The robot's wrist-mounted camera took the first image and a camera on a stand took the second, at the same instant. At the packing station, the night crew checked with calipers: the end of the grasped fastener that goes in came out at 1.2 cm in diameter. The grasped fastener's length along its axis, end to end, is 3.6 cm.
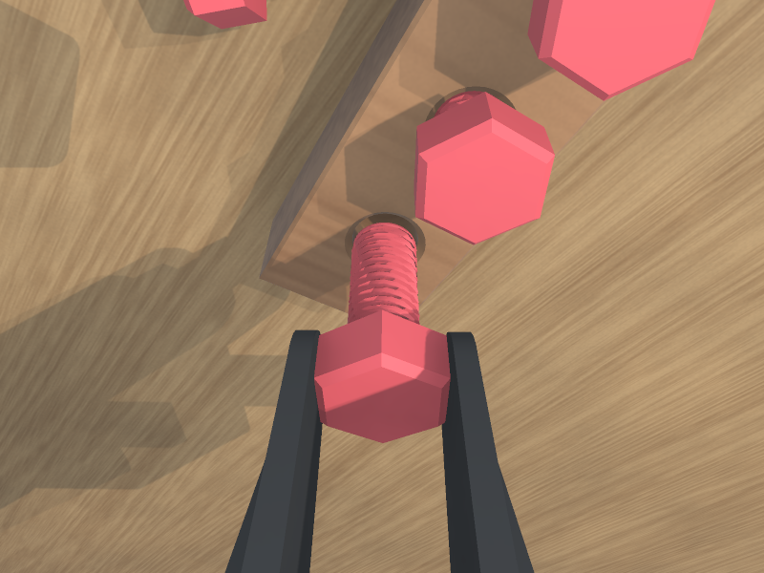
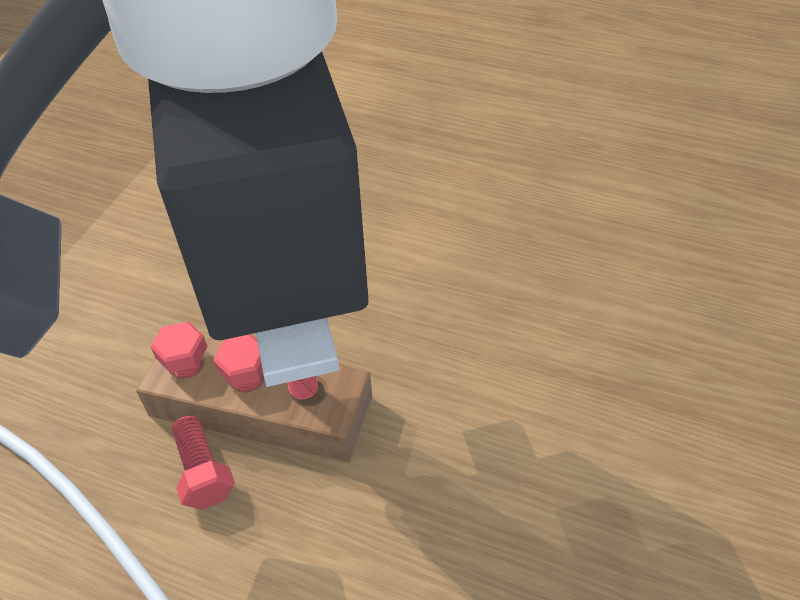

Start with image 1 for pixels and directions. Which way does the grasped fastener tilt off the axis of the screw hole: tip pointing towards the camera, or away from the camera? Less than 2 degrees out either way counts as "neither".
neither
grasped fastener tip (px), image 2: (303, 388)
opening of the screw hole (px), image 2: (309, 390)
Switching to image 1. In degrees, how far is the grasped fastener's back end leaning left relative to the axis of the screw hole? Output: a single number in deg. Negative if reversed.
0
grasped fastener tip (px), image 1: (384, 245)
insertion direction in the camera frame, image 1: [0.01, -0.69, 0.72]
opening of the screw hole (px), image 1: (385, 244)
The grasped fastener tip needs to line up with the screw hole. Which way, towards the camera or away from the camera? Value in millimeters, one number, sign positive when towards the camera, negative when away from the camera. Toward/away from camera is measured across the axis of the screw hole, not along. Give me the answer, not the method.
-2
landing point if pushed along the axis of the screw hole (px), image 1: (384, 235)
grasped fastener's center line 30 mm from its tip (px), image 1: (382, 375)
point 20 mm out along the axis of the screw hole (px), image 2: (303, 362)
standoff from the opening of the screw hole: 3 mm
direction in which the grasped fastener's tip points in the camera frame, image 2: [0.02, 0.65, 0.76]
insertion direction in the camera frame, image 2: [0.02, 0.65, 0.76]
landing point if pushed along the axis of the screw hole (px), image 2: (304, 392)
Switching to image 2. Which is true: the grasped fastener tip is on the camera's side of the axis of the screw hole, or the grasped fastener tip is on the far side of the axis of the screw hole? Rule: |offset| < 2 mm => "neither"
neither
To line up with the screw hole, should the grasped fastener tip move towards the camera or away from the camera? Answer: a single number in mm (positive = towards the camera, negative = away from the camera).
0
